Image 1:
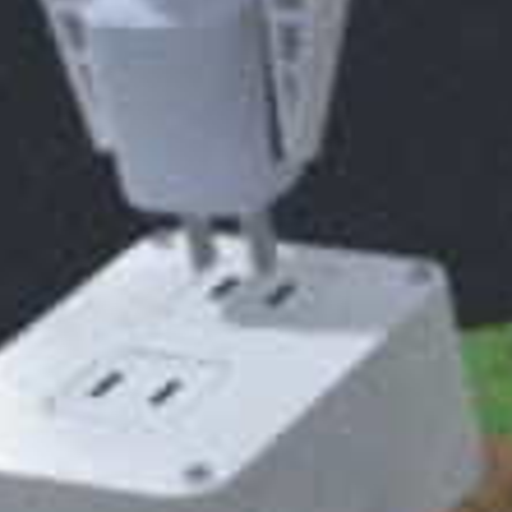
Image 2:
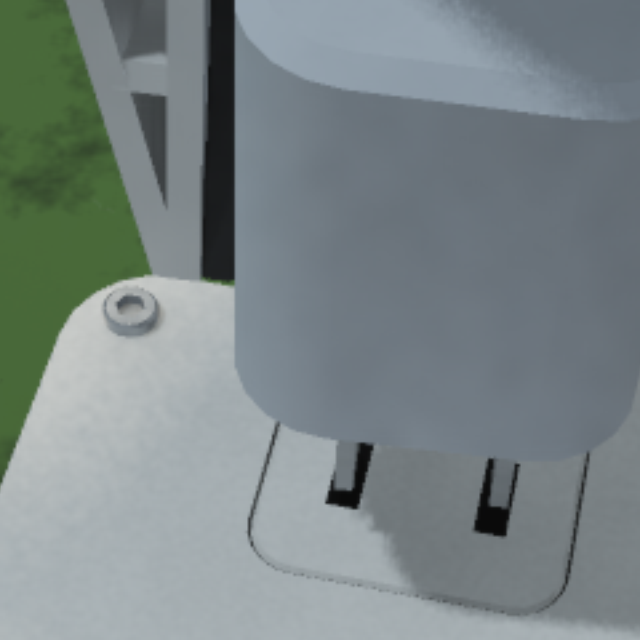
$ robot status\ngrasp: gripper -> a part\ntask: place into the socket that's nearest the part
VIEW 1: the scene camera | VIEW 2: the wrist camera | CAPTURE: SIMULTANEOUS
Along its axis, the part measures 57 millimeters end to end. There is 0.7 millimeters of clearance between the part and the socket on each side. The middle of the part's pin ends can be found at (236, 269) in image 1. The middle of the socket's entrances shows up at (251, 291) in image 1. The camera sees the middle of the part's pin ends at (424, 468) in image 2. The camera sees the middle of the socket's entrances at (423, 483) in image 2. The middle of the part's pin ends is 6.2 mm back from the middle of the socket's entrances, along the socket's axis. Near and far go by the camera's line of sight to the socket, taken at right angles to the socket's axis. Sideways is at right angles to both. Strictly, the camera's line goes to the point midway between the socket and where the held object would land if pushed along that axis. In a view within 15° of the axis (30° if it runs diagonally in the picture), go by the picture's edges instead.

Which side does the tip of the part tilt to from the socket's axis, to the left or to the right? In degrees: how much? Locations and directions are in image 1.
0 degrees
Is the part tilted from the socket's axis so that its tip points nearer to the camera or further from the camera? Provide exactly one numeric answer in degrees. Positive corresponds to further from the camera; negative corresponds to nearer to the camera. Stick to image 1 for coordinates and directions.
0
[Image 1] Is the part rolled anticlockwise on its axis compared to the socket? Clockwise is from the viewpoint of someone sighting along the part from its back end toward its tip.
Yes
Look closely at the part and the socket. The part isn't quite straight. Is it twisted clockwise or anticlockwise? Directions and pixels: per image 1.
anticlockwise
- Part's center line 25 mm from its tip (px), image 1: (208, 151)
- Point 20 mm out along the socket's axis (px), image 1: (229, 197)
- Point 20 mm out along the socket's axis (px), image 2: (441, 344)
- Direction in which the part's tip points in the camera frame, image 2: [-0.14, 0.64, 0.76]
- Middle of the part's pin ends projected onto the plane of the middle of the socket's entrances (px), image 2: (419, 508)
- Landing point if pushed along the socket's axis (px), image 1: (243, 298)
